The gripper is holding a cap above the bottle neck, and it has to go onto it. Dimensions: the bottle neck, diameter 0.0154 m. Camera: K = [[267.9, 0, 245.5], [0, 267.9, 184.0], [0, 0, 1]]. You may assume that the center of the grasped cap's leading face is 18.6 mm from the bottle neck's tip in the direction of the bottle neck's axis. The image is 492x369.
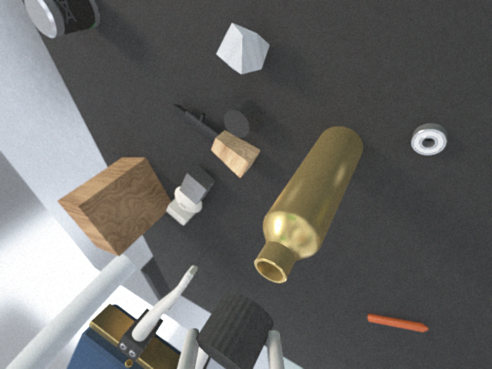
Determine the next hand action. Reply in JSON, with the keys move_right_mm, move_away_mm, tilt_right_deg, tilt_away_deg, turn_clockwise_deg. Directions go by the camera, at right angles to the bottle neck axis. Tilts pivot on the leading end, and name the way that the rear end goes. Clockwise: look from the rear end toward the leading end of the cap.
{"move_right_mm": 0.0, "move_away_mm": 0.1, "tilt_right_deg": 0, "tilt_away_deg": -1, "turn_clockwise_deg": 0}
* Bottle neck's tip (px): (269,271)
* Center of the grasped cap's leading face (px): (248,309)
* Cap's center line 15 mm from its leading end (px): (227,347)
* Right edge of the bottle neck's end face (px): (285,281)
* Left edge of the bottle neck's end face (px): (254,261)
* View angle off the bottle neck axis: 63°
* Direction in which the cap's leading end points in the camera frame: [0.50, -0.61, 0.61]
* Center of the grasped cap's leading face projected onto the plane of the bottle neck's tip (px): (269,271)
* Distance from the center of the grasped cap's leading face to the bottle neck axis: 0.01 cm
